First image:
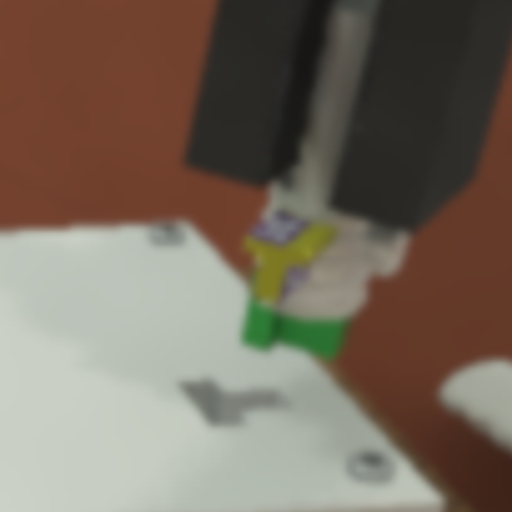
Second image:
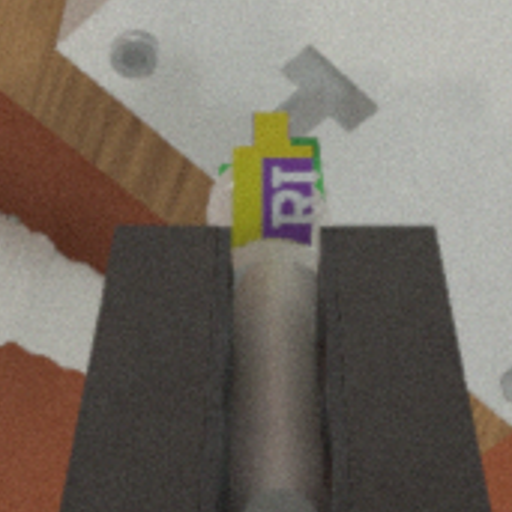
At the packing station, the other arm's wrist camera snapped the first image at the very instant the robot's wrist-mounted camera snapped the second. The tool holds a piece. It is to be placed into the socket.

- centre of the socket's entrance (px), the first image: (240, 400)
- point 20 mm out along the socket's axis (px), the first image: (264, 230)
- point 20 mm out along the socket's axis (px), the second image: (330, 243)
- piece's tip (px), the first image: (296, 343)
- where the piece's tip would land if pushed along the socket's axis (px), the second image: (264, 133)
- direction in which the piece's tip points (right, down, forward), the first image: [-0.06, 0.88, 0.48]

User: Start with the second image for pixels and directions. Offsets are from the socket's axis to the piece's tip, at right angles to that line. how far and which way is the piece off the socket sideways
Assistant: 4.6 mm left

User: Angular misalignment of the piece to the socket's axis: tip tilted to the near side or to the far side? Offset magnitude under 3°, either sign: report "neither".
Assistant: neither
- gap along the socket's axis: 7.2 mm

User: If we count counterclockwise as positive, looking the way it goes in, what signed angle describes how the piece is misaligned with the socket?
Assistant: -43°

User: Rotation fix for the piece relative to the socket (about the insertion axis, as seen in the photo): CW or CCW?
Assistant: CCW

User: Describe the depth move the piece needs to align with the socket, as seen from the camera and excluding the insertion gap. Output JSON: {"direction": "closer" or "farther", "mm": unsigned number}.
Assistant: {"direction": "closer", "mm": 2.2}

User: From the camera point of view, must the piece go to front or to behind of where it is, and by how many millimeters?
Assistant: To front, 2.2 mm
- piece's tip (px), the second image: (268, 176)

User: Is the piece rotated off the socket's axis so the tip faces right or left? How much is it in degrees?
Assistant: 3° right

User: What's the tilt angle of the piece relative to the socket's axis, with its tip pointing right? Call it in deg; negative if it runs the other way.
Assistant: 3
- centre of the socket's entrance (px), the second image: (306, 108)
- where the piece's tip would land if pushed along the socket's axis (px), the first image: (287, 402)
